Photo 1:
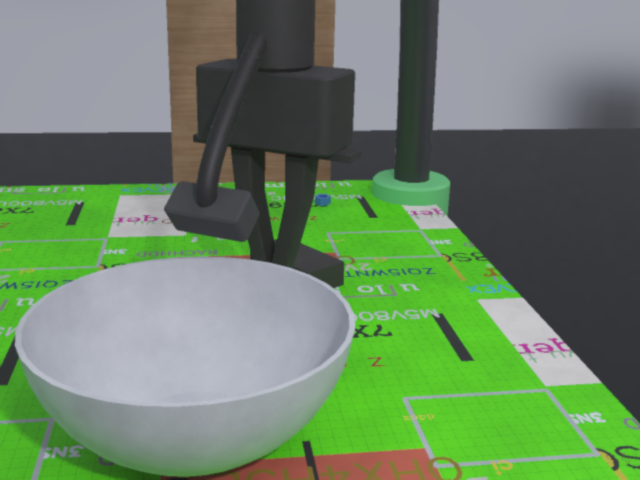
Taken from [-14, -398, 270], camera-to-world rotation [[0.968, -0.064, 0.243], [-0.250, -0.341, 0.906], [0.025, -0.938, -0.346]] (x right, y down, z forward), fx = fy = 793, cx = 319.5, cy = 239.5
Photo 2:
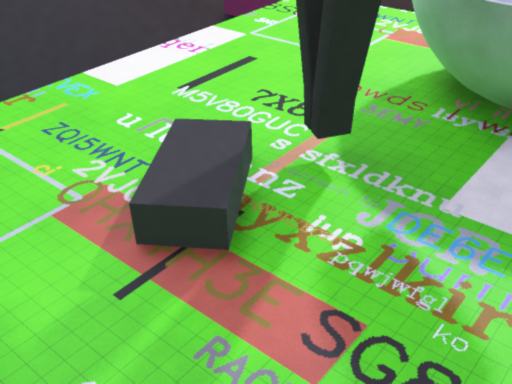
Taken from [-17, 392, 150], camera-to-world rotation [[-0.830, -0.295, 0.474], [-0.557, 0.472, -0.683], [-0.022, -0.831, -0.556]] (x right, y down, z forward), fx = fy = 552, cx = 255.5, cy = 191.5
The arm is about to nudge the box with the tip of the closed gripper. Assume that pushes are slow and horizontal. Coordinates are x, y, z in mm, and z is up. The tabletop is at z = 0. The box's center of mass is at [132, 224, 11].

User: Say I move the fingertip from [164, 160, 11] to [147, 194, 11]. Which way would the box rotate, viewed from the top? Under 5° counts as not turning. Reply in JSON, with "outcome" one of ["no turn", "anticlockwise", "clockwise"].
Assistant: {"outcome": "no turn"}
